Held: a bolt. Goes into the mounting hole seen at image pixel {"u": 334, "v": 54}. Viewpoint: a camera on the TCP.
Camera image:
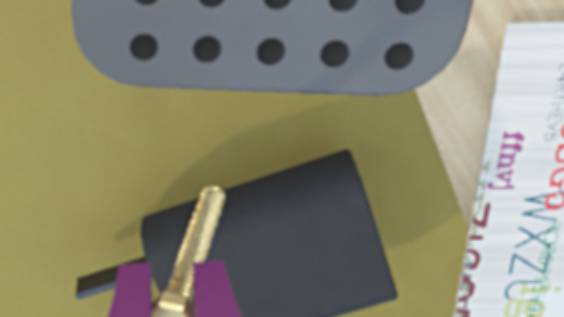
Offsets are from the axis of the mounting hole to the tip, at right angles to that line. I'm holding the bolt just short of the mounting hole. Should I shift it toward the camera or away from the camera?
I should shift it toward the camera.

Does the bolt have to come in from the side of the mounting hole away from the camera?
Yes

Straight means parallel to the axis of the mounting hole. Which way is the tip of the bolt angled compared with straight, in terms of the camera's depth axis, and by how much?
Toward the camera, 5.1°

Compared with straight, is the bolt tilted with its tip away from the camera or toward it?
It's tilted with its tip toward the camera.

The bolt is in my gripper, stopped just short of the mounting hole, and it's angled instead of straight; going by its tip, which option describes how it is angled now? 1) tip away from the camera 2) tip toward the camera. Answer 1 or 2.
2

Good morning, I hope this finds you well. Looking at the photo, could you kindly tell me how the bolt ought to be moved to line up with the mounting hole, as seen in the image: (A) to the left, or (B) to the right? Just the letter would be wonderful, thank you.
B

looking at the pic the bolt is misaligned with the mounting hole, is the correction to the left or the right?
to the right

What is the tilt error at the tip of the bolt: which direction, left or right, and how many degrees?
Right, 16.9°

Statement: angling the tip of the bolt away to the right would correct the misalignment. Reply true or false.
false
